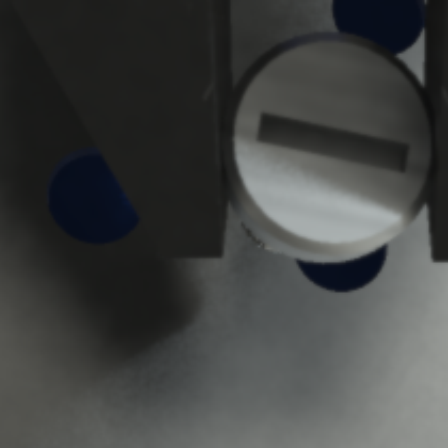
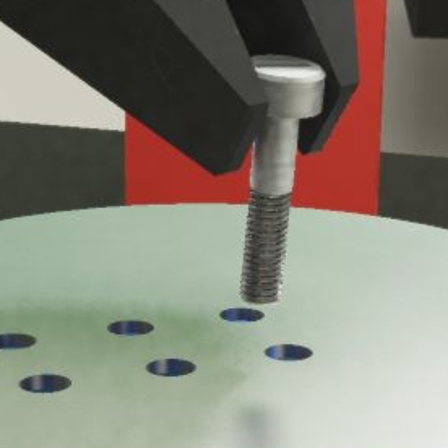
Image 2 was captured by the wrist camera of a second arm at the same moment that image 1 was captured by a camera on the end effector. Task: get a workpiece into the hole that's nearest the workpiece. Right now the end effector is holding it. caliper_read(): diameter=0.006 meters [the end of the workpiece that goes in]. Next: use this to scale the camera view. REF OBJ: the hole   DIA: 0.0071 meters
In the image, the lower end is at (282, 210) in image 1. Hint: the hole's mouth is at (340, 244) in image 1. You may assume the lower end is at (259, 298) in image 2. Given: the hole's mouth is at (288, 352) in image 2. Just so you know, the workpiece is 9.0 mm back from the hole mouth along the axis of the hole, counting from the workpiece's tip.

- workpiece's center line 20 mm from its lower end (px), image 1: (309, 175)
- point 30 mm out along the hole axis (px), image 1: (394, 133)
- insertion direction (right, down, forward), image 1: [-0.18, 0.03, 0.98]
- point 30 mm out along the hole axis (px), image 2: (294, 147)
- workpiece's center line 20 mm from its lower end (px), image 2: (273, 163)
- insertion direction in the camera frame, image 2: [-0.03, 0.95, 0.32]
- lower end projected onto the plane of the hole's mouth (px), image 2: (258, 357)
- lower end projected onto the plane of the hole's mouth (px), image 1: (272, 239)

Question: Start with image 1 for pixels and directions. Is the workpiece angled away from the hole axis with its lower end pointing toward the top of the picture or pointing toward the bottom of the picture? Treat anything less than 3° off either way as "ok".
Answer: up

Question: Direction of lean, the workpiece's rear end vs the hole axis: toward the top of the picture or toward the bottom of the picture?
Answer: down

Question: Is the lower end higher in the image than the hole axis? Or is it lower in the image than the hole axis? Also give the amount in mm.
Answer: 0.2 mm higher

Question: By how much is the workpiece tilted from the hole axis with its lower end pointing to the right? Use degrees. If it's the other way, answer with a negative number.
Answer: 0

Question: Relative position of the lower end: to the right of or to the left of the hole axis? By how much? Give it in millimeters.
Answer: 5.0 mm left

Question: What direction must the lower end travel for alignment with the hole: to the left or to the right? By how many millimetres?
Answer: 5.0 mm right
